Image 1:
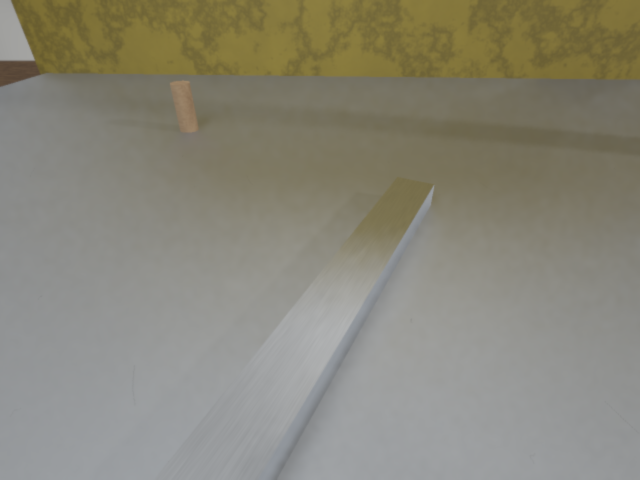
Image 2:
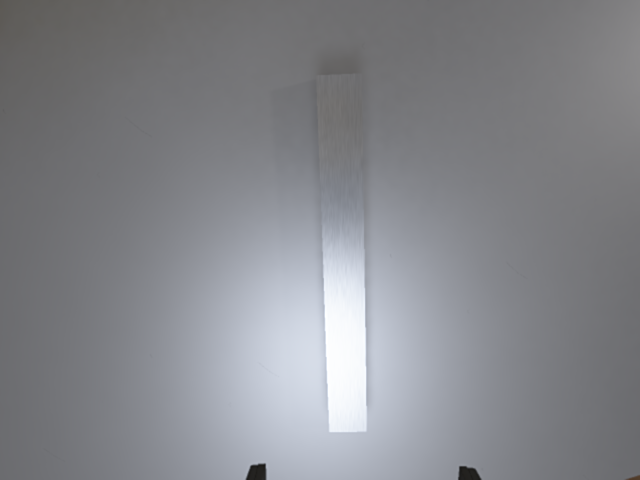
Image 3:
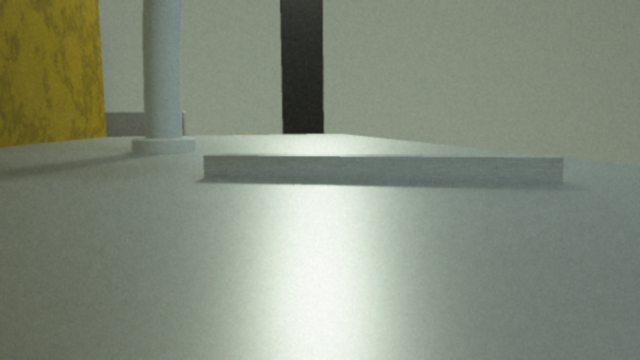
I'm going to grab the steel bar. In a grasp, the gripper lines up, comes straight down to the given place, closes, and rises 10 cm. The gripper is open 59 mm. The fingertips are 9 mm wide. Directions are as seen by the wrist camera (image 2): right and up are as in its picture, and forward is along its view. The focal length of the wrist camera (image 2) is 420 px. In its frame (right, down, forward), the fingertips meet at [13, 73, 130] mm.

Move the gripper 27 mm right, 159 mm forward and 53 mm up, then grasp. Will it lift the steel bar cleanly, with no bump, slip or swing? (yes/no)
no

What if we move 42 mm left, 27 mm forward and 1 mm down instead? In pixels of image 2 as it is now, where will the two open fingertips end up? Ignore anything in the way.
[163, 436] and [321, 438]

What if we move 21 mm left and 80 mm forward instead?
[245, 385] and [363, 386]

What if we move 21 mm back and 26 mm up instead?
[256, 420] and [483, 422]

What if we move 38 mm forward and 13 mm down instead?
[278, 454] and [426, 456]

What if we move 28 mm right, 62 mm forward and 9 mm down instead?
[345, 419] and [475, 420]

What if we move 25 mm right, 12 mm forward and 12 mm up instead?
[343, 419] and [519, 421]
